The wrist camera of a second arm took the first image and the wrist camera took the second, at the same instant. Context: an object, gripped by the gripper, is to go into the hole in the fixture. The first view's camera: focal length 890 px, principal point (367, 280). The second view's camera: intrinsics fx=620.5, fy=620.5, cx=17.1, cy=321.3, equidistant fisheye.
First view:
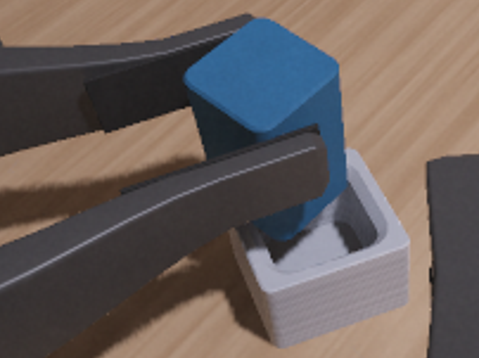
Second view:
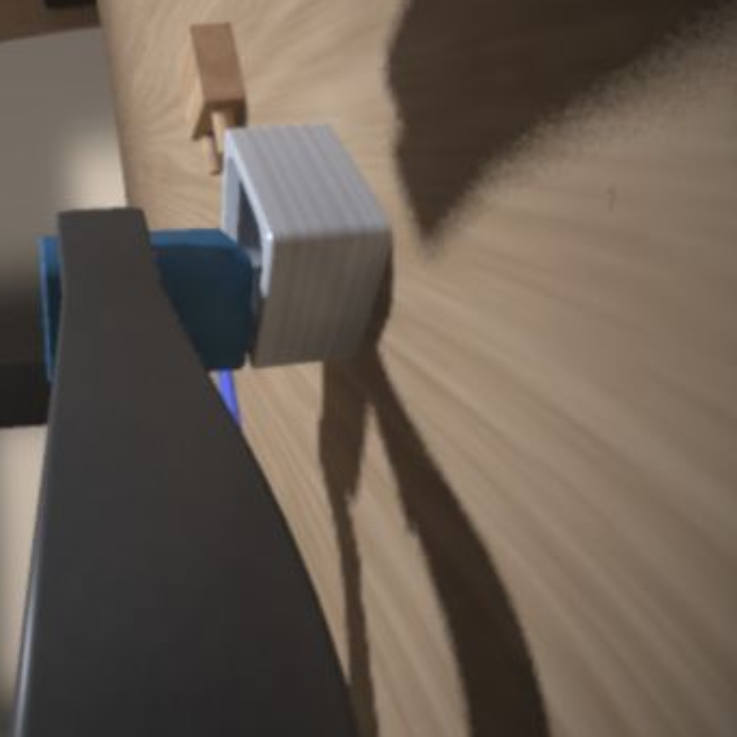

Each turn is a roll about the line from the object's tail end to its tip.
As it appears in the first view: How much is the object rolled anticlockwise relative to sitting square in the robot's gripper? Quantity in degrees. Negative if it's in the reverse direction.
26.2
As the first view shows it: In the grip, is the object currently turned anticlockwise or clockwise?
anticlockwise
